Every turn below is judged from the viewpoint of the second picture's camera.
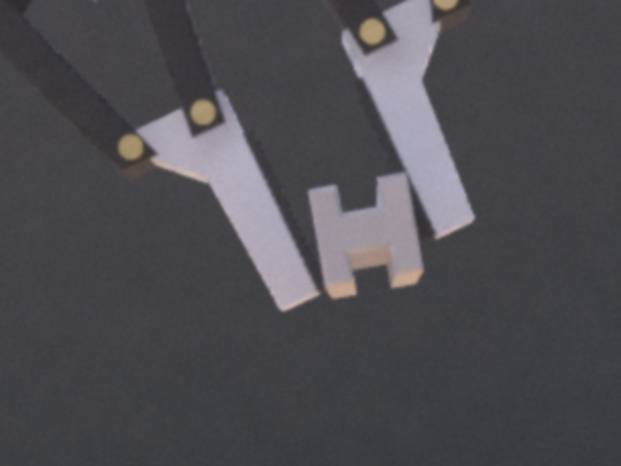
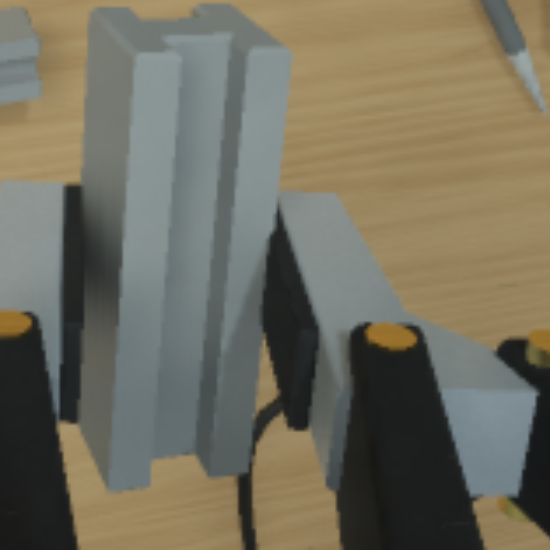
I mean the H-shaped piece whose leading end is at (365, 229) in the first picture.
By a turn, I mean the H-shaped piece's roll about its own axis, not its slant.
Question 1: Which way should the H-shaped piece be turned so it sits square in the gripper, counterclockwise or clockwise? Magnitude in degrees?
Clockwise, 15 degrees
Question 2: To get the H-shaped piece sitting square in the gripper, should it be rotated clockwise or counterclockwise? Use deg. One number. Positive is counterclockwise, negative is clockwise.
-15
